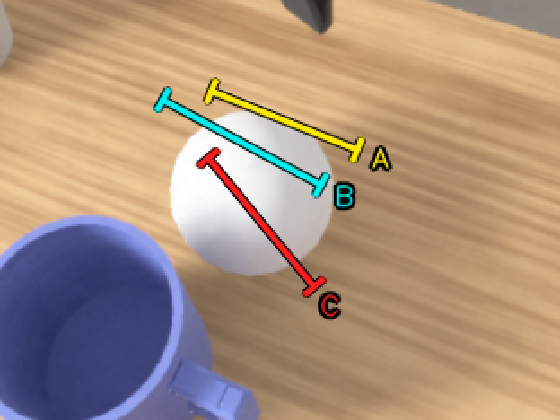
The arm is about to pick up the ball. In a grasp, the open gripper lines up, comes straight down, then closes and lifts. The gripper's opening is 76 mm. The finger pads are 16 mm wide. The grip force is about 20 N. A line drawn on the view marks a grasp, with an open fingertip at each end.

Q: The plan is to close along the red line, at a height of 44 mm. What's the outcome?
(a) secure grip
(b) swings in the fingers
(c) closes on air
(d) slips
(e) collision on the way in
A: e
